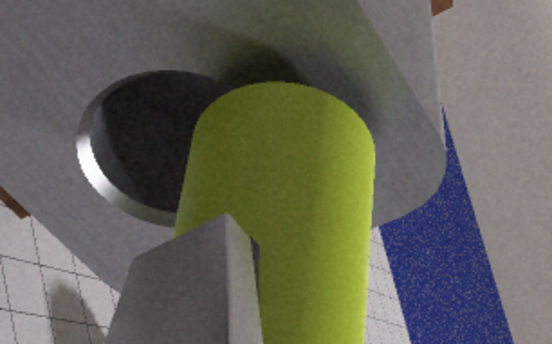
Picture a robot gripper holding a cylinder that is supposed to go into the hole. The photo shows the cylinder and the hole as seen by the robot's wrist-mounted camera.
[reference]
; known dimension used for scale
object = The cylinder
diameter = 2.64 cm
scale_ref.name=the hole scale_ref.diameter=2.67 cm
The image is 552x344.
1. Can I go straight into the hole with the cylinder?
Not yet. Tilt the cylinder's back end 3° right and 5° to the near side, pivoting on its leading end. Move the cylinder 15.3 mm left and 5.3 mm to the far side. Then guide it straight in.
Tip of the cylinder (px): (283, 154)
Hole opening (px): (177, 155)
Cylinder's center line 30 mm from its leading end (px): (261, 321)
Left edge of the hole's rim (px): (88, 145)
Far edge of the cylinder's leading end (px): (274, 215)
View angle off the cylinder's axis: 45°
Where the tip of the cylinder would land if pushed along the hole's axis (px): (283, 138)
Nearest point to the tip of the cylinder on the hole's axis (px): (175, 170)
